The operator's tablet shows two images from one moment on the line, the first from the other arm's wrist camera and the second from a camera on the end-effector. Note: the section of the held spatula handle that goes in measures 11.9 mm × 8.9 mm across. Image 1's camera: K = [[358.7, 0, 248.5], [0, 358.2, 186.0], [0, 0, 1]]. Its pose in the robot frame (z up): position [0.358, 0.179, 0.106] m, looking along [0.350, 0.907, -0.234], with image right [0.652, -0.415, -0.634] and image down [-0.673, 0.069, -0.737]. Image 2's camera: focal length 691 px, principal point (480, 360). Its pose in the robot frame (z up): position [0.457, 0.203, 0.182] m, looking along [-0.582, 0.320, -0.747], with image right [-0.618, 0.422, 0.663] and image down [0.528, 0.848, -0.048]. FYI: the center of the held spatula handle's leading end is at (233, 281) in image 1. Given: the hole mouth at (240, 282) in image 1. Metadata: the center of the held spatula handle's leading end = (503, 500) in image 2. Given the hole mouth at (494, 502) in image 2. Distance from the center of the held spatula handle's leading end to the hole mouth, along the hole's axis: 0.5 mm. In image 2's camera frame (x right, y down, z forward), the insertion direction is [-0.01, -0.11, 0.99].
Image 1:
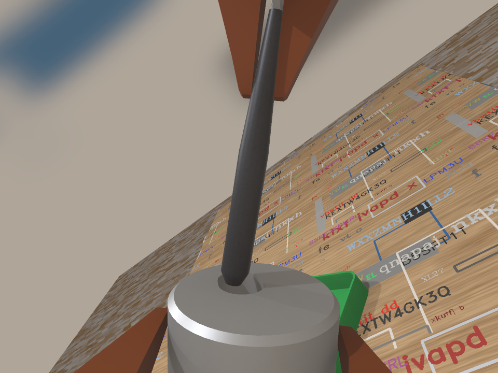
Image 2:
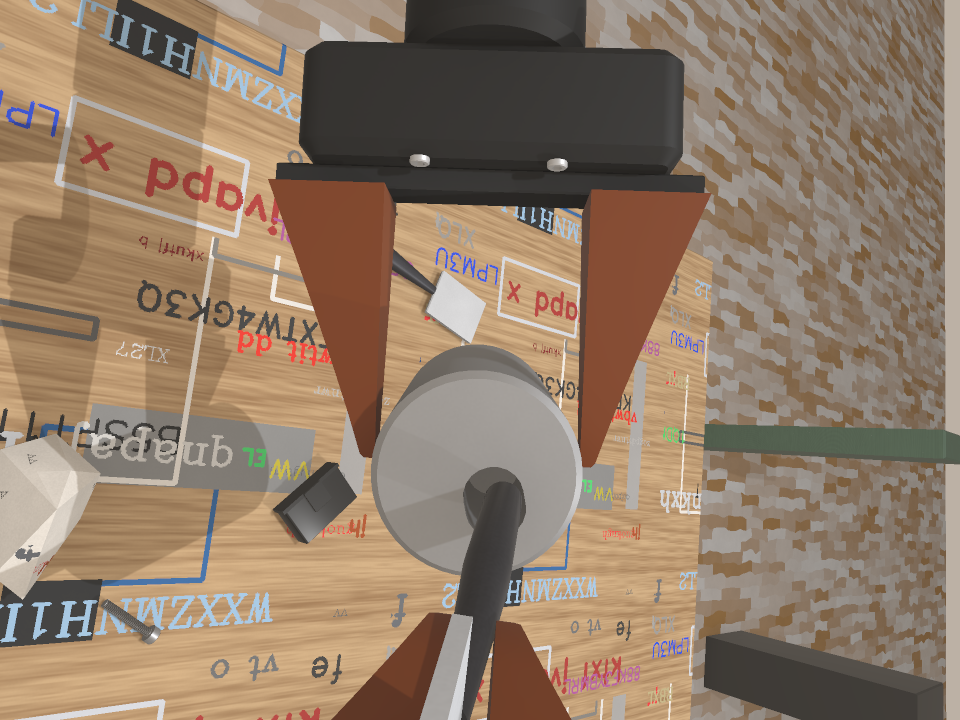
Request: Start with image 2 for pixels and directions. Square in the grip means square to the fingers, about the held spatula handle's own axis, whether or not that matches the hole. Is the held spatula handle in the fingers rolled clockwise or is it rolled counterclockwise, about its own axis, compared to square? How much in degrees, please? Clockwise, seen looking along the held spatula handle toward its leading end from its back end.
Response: 0°

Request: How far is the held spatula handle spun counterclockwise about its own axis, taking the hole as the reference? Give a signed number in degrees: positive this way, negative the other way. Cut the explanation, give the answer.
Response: -16

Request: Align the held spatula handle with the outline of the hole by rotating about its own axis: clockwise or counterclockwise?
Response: Counterclockwise

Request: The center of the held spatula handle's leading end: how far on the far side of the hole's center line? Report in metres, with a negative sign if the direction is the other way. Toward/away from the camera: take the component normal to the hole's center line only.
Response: -0.0006

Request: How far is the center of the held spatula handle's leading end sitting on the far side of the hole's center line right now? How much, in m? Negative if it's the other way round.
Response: -0.0006

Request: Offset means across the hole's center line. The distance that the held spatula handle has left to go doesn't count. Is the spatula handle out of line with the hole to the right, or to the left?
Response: right

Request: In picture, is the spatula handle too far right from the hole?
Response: Yes

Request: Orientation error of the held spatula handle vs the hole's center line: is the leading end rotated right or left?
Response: Right

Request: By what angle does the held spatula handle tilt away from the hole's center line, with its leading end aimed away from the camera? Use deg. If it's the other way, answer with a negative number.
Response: -1
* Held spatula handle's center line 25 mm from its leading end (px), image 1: (245, 206)
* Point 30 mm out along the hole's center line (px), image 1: (243, 190)
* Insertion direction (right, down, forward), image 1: [-0.03, 0.99, 0.15]
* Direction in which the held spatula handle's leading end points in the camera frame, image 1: [-0.15, 0.98, 0.13]
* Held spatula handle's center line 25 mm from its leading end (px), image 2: (494, 540)
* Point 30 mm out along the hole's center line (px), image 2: (498, 550)
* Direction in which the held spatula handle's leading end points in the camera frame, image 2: [0.11, -0.13, 0.98]
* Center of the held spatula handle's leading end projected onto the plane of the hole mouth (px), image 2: (503, 499)
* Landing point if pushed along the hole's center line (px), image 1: (233, 282)
